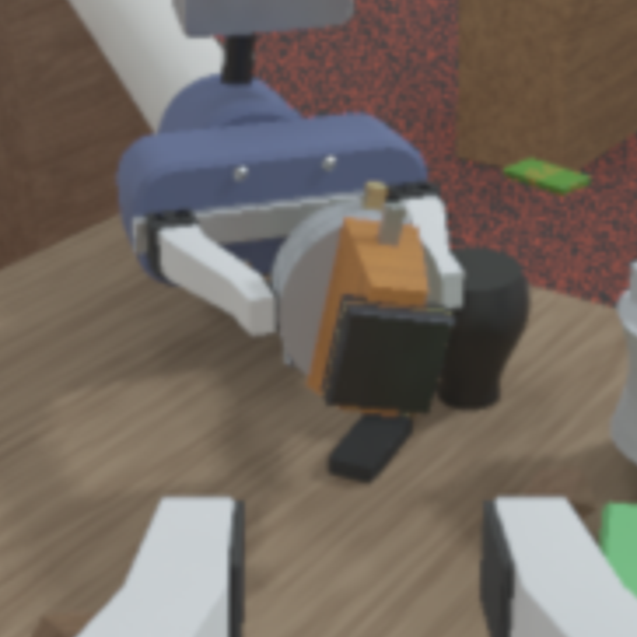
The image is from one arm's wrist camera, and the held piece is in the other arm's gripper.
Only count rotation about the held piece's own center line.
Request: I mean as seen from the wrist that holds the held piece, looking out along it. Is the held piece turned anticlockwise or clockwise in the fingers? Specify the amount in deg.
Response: 12° anticlockwise

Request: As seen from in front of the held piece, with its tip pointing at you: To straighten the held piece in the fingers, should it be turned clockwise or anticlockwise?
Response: Anticlockwise

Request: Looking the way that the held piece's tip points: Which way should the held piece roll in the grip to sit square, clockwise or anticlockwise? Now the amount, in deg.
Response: 12° clockwise
